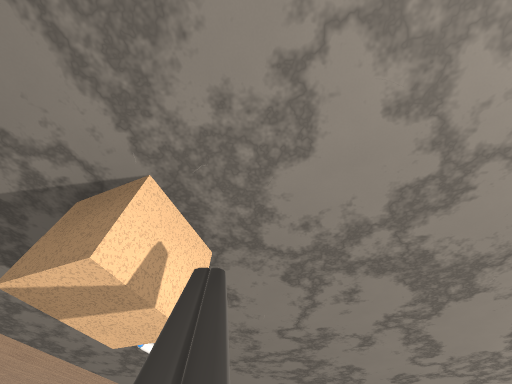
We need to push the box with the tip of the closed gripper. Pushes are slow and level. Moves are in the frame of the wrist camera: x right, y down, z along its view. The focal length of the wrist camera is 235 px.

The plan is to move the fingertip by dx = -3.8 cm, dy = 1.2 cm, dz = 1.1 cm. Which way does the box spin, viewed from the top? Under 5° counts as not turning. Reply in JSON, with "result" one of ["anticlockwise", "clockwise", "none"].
{"result": "none"}

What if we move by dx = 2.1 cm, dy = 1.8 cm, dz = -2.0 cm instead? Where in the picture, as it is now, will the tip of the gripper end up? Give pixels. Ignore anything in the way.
(257, 340)

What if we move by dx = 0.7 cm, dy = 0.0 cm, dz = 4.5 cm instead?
(235, 248)
